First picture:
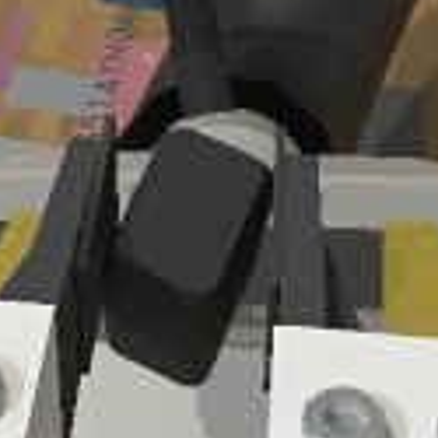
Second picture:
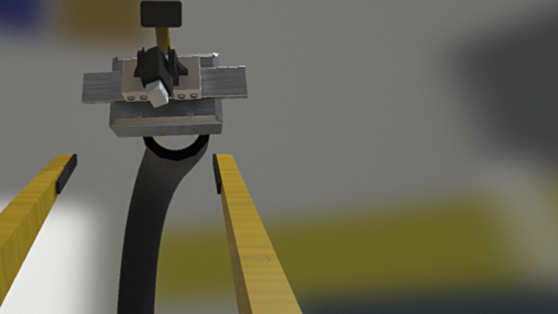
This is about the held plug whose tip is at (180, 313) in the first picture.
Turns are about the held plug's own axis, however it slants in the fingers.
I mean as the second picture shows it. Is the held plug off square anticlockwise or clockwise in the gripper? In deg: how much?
Anticlockwise, 19°
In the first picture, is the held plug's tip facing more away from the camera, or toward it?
Away
